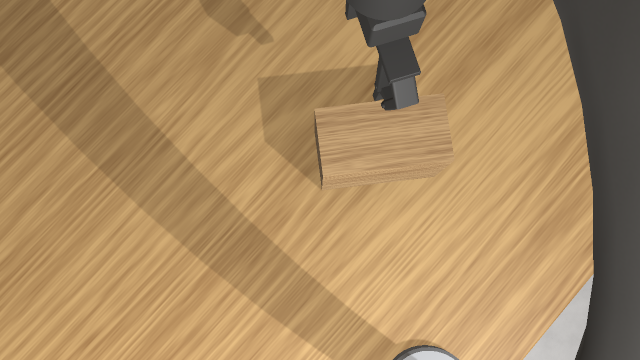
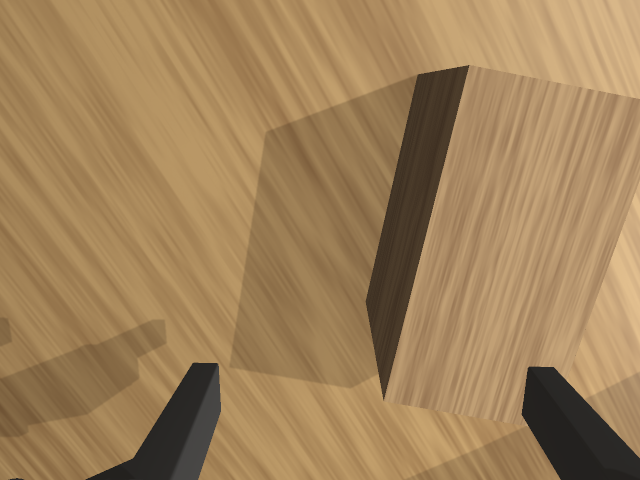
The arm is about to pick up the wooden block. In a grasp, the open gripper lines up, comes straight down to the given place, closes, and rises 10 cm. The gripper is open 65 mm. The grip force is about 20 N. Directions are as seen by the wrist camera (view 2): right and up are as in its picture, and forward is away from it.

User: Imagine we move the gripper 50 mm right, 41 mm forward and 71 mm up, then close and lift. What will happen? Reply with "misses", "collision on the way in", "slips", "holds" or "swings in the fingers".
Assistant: misses

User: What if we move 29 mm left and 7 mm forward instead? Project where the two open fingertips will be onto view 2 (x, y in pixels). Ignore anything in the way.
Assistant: [99, 379] and [385, 383]

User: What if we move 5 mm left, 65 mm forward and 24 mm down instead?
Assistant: [241, 403] and [432, 406]

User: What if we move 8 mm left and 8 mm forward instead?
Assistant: [193, 377] and [476, 381]
